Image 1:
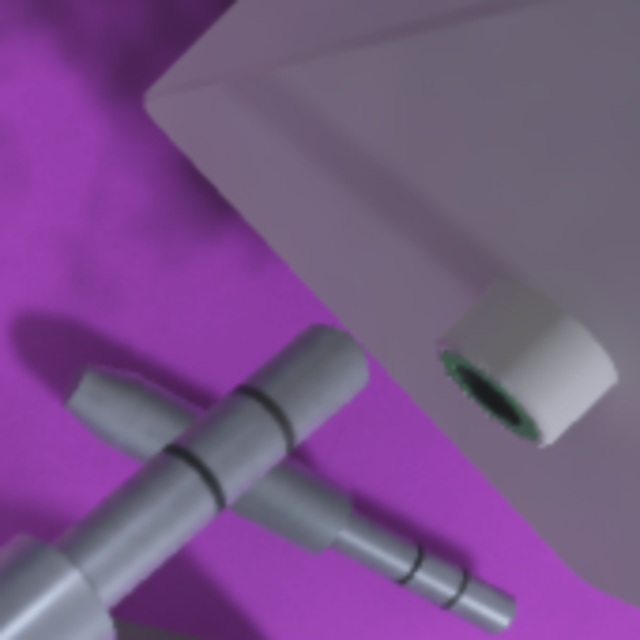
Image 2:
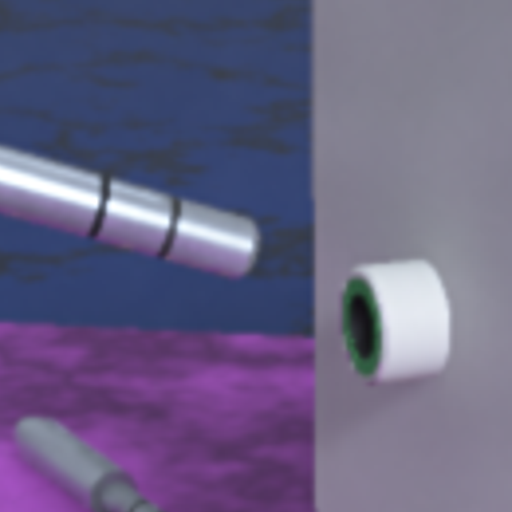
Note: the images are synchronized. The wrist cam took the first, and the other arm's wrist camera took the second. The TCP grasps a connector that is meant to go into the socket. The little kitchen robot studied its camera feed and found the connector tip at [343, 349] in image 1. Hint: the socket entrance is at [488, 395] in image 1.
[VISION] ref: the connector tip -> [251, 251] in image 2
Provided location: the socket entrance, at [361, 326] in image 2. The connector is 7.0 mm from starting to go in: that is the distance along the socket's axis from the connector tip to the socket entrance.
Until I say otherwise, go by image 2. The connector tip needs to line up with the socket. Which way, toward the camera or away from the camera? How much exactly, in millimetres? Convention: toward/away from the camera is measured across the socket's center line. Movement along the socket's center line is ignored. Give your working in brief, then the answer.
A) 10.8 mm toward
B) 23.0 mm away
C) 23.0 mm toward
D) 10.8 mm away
Image 2: tip at [251, 251], socket at [361, 326]
Image 1: tip at [343, 349], socket at [488, 395]
Let g be the gap along the axis, d the offset away from image 2's camera, and s the offset downward in image 2
s ≈ -8.9 mm
In image 2 it looks 10.6 mm out along the axis: 0.92 g + 0.39 d + 0.01 s = 10.6
In image 1 it looks -10.0 mm across the axis (down is positive): -1.0 d - 0.09 s = -10.0
Solving: g = 7.0 mm, d = 10.8 mm
Answer: A
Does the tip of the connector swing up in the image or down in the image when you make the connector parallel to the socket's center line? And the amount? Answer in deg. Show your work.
Tip at [251, 251]
20 mm back along its center line: [68, 199]
If it were straight, that would be at [68, 270]
The difference has a component of 71.8 px up in the image
At about 10.04 px/mm, that's 71.8 / 10.04 = 7.2 mm
Its tail end leans asin(7.2 / 20) = 21° that way, so its tip points down in the image
Answer: up, 21°
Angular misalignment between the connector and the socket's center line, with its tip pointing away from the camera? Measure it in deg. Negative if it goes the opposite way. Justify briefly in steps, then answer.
If it were straight, the connector would be seen about 70° from end-on
It's seen about 75° from end-on
Its tail end leans 75 - 70 = 5° away from the camera, so its tip points toward the camera
Answer: -5
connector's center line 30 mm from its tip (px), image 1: [62, 590]
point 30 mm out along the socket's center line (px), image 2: [81, 360]
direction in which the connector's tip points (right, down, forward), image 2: [0.90, 0.18, 0.39]
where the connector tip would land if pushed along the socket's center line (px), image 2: [312, 245]
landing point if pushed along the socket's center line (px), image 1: [410, 284]
